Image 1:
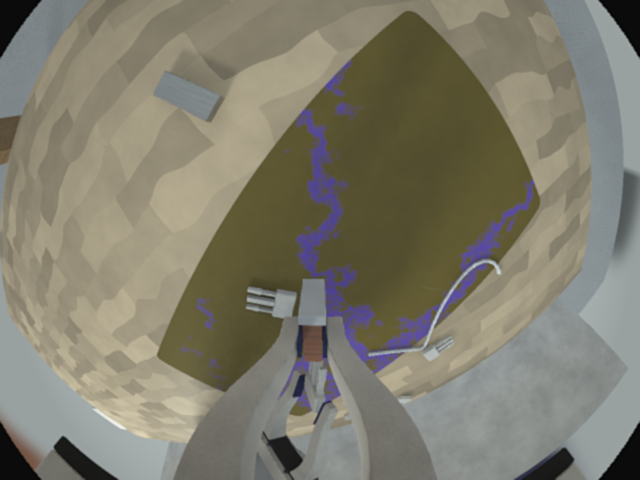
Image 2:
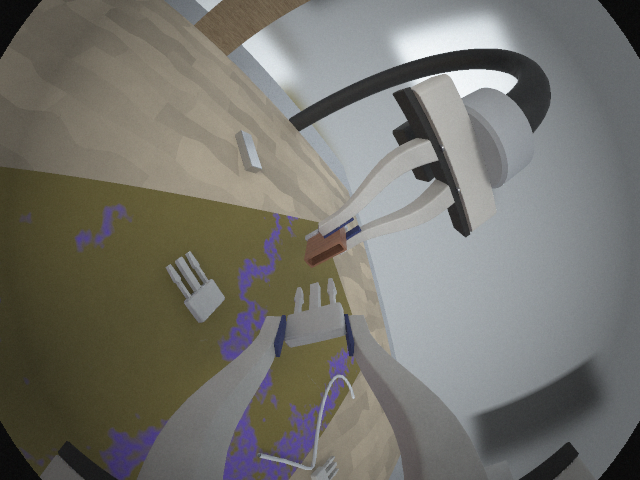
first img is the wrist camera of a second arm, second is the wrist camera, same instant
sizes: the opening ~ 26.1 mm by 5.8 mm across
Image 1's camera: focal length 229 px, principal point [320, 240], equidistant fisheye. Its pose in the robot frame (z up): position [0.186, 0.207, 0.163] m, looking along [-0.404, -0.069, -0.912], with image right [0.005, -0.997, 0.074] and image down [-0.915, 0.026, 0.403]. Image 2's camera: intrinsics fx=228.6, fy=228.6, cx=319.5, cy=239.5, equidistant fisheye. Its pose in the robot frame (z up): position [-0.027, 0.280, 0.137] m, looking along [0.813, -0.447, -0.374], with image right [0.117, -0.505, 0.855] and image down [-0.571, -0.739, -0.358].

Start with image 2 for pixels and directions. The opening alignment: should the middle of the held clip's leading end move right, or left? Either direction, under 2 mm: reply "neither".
Right

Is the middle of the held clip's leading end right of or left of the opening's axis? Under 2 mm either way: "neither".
Left

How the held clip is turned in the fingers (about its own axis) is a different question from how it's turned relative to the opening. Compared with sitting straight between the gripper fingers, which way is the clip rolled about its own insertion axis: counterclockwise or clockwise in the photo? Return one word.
counterclockwise

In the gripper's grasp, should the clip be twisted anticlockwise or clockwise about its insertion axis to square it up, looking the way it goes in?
Clockwise

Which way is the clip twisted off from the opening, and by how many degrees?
Clockwise, 16°

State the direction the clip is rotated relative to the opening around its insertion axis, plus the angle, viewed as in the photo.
clockwise, 16°

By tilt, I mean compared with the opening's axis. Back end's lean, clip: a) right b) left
a

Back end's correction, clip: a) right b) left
b

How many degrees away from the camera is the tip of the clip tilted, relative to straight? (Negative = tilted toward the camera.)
10°

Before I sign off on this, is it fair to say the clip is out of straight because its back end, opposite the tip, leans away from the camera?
No

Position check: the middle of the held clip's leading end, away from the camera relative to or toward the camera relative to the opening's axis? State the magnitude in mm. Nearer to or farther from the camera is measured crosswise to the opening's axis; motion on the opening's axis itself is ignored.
7 mm away
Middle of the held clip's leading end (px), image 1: [318, 357]
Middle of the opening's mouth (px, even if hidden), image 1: [314, 341]
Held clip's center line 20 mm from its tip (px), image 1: [315, 379]
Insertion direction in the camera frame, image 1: [0.00, -0.94, -0.34]
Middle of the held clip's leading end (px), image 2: [315, 285]
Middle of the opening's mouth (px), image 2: [325, 255]
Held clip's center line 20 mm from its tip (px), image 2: [315, 307]
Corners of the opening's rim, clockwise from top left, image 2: [306, 260], [339, 243], [344, 249], [311, 266]
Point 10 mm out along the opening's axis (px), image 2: [324, 264]
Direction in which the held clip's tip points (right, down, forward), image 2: [-0.01, -0.40, 0.92]
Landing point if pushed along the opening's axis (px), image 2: [317, 262]
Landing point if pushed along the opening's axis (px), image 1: [318, 332]

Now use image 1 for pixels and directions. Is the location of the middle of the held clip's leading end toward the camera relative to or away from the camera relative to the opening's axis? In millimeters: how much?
8 mm away

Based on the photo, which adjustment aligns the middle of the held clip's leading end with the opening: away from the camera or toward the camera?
Toward
